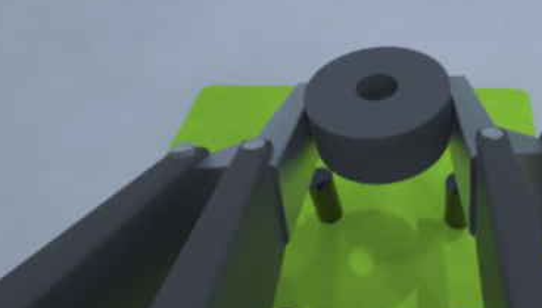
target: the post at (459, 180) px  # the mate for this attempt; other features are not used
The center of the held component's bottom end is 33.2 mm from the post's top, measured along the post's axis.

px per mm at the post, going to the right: 2.8
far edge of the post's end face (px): (459, 171)
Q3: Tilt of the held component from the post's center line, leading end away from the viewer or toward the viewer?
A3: toward
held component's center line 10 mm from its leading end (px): (379, 107)
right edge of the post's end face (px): (469, 179)
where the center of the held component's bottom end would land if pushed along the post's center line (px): (391, 193)
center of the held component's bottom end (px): (383, 133)
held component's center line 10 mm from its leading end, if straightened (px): (380, 110)
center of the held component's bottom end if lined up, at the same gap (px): (464, 118)
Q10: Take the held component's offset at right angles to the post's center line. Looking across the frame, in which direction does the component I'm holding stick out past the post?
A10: To the left.
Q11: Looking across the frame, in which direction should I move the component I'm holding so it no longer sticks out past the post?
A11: To the right.
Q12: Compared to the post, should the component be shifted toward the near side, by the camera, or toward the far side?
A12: Toward the far side, 5 mm.
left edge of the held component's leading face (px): (317, 136)
